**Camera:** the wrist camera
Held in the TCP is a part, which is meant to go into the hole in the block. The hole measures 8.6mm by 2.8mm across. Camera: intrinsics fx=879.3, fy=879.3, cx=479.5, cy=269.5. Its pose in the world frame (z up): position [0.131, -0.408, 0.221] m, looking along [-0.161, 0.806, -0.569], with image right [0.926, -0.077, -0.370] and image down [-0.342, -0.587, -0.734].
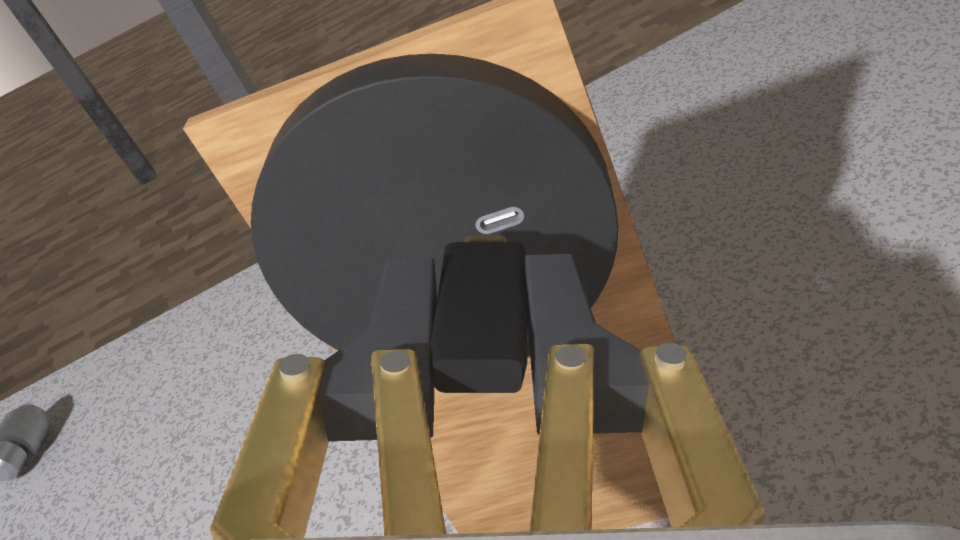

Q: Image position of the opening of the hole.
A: x=499, y=220

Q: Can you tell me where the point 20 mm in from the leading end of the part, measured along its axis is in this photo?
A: x=482, y=292

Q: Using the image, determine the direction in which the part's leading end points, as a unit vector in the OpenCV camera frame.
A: [0.03, -0.49, 0.87]

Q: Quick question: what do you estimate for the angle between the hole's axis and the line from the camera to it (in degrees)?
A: 35

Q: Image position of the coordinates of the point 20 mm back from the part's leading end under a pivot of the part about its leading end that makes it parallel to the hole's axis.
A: x=486, y=306

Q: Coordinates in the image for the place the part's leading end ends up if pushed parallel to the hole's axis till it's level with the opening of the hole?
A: x=485, y=214

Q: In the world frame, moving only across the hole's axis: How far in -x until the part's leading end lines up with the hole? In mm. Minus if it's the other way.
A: -2.1

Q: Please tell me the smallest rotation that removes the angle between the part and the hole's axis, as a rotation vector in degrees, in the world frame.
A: [8, -1, -1]

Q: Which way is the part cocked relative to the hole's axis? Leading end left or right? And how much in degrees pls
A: 2 degrees right

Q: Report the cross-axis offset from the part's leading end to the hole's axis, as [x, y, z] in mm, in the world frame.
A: [2.1, -0.2, -2.5]

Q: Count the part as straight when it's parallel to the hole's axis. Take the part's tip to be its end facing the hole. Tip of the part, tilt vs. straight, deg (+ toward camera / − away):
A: -8°

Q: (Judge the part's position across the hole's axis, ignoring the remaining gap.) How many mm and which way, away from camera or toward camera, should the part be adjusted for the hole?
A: 1.7 mm away from the camera.

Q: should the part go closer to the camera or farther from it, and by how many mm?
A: farther from the camera, 1.7 mm

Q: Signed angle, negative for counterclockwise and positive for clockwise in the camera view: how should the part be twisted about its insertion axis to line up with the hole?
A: -20°

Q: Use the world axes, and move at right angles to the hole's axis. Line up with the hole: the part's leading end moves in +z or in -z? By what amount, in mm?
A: 2.5 mm -z

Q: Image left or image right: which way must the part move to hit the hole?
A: Image right

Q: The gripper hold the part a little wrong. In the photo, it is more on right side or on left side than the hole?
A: Left side
